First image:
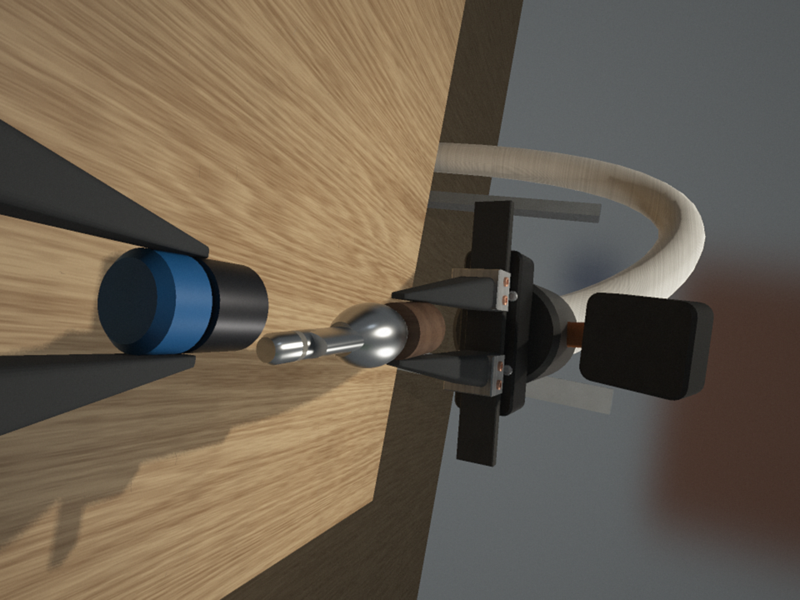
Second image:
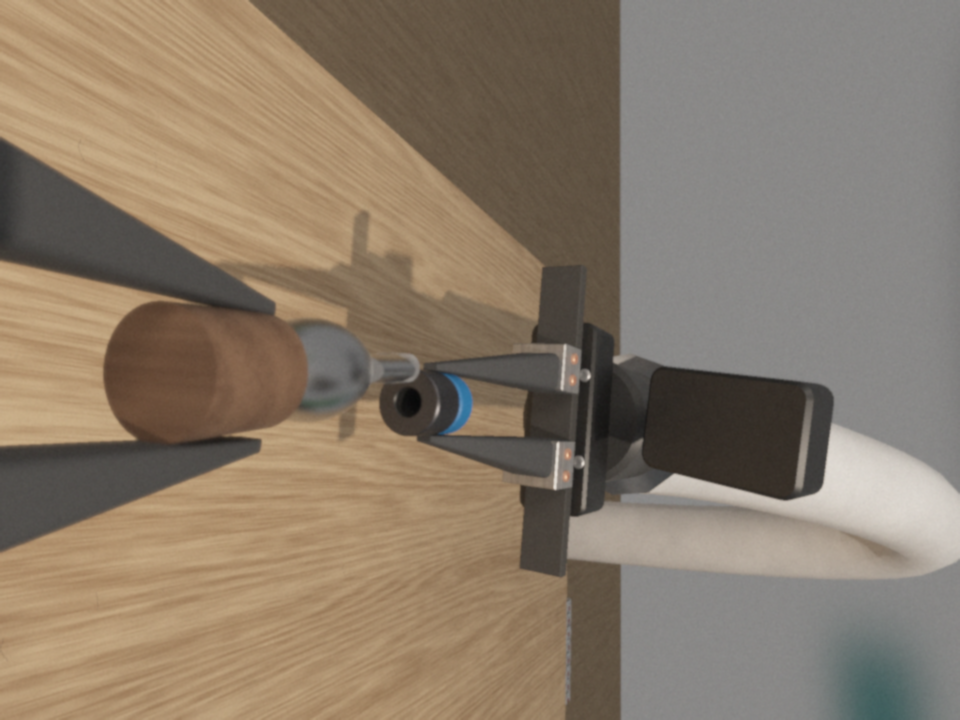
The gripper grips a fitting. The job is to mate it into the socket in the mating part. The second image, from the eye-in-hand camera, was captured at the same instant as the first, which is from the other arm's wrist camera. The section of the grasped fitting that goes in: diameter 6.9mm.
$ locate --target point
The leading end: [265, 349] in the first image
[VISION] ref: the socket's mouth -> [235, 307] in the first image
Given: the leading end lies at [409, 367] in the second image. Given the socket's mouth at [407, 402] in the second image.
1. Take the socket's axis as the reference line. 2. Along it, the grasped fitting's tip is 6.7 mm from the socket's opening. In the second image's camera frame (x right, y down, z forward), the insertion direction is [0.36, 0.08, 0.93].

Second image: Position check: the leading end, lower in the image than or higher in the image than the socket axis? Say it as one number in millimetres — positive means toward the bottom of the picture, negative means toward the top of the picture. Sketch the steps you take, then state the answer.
Leading end at [409, 367], socket at [407, 402]
Gap along the axis ≈ 6.7 mm
Pushed straight in, it lands at [421, 369]
Its miss has a component of 33.6 px toward the top of the picture
Scale that way ≈ 3.97 px/mm
Offset = 33.6 / 3.97 = 8.5 mm
So: -8.5
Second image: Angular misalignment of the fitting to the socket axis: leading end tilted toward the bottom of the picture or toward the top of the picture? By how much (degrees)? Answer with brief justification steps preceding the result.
Leading end at [409, 367]
50 mm back along its center line: [279, 370]
If it were straight, that would be at [265, 345]
The difference has a component of 23.4 px toward the bottom of the picture
At about 6.13 px/mm, that's 23.4 / 6.13 = 3.8 mm
Its rear end leans asin(3.8 / 50) = 4° that way, so its leading end points toward the top of the picture
So: 4° up
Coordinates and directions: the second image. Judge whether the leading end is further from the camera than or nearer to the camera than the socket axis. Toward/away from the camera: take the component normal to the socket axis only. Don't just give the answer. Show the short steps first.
The second image: leading end at [409, 367], socket at [407, 402]
The first image: leading end at [265, 349], socket at [235, 307]
Let g be the gap along the axis, d the offset away from the second image's camera, and s the offset downward in the second image
s ≈ -8.5 mm
In the second image it looks 0.1 mm out along the axis: 0.47 g + 0.88 d + 0.05 s = 0.1
In the first image it looks 6.7 mm out along the axis: 0.68 g - 0.73 d = 6.7
Solving: g = 6.7 mm, d = -3.0 mm
So: Nearer
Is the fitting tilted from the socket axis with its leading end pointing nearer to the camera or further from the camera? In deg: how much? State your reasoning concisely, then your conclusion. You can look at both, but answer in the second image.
If it were straight, the fitting would be seen about 28° from end-on
It's seen about 25° from end-on
Its rear end leans 28 - 25 = 3° nearer to the camera, so its leading end points further from the camera
So: 3° further
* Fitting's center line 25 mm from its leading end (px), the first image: [335, 339]
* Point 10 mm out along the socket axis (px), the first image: [267, 309]
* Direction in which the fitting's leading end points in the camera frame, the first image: [-0.48, 0.01, -0.88]
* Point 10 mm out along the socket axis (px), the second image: [387, 401]
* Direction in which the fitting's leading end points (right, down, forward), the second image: [0.31, 0.00, 0.95]
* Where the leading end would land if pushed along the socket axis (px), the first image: [243, 351]
